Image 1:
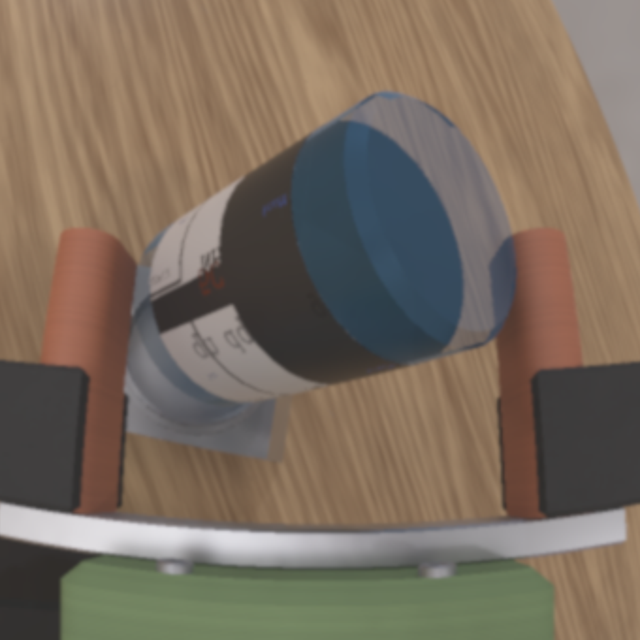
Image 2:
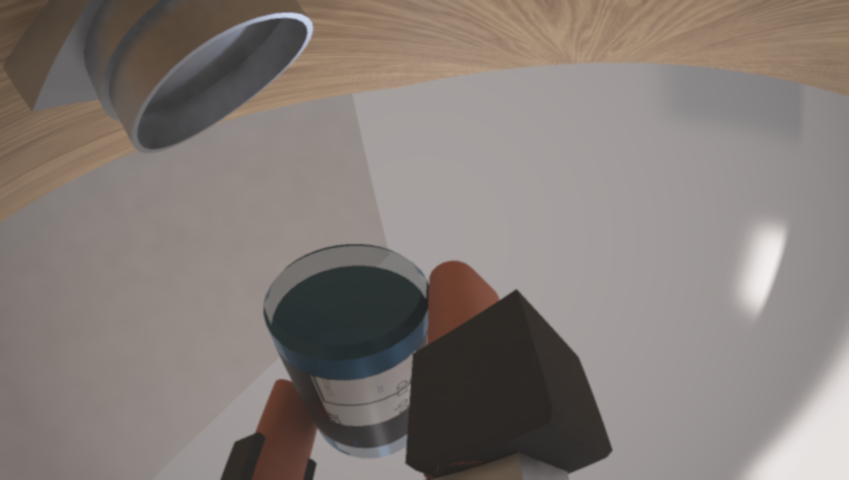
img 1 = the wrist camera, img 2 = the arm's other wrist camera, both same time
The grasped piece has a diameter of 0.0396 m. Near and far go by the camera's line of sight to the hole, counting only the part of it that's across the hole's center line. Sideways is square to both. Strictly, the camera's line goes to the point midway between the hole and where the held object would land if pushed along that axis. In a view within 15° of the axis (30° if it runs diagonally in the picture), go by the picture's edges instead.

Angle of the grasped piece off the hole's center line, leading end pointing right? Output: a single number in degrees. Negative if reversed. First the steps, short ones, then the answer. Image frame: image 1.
Leading end at (214, 312)
50 mm back along its center line: (403, 230)
If it were straight, that would be at (229, 215)
The difference has a component of 186.0 px right
At about 7.1 px/mm, that's 186.0 / 7.1 = 26.2 mm
Its back end leans asin(26.2 / 50) = 32° that way, so its leading end points left
Answer: -32
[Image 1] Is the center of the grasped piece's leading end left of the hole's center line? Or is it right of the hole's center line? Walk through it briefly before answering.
Leading end at (214, 312), hole at (197, 347)
Gap along the axis ≈ 51.6 mm
Pushed straight in, it lands at (207, 355)
Its miss has a component of 11.1 px right
Scale that way ≈ 3.47 px/mm
Offset = 11.1 / 3.47 = 3.2 mm
Answer: right
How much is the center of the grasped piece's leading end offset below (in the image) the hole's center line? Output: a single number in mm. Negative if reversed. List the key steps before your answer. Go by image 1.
Leading end at (214, 312), hole at (197, 347)
Gap along the axis ≈ 51.6 mm
Pushed straight in, it lands at (207, 355)
Its miss has a component of 7.8 px down in the image
Scale that way ≈ 3.4 px/mm
Offset = 7.8 / 3.4 = 2.3 mm
Answer: 2.3
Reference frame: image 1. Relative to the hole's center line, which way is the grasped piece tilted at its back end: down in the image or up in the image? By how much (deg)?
up, 4°
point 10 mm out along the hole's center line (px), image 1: (197, 340)
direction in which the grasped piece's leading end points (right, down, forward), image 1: [-0.69, 0.36, 0.63]
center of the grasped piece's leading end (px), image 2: (343, 285)
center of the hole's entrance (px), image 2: (223, 86)
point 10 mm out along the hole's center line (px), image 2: (246, 122)
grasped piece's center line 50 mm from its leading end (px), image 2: (366, 398)
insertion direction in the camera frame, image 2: [-0.51, -0.77, -0.38]
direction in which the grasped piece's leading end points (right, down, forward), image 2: [0.02, -0.85, -0.53]
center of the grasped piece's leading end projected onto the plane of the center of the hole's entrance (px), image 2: (208, 97)
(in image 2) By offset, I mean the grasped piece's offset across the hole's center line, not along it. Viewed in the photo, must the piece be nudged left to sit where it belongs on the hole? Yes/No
No
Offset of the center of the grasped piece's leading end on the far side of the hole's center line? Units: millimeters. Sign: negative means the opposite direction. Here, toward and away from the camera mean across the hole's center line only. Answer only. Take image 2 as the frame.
-0.2
